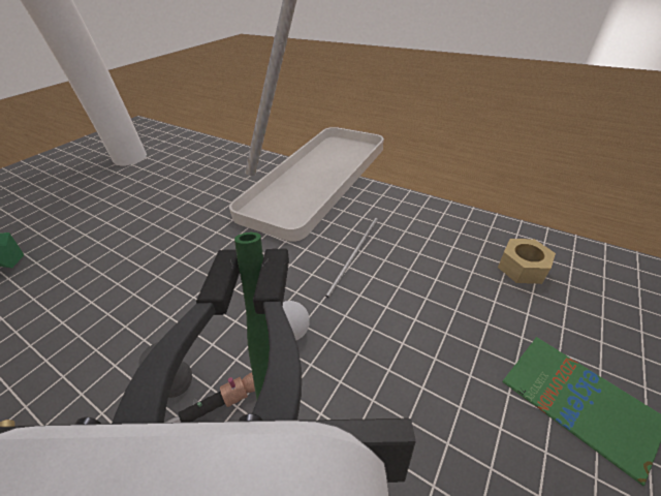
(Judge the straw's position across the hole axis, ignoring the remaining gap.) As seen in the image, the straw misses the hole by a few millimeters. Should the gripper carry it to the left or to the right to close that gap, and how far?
To the left, 4 mm
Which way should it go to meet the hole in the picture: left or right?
Left
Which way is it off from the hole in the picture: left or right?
Right
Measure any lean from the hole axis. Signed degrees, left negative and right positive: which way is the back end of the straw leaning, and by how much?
+18°
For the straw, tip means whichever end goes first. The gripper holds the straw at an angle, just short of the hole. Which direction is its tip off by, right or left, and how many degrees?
Left, 18 degrees
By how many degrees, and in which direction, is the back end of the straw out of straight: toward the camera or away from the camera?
9°, toward the camera
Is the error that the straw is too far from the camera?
Yes
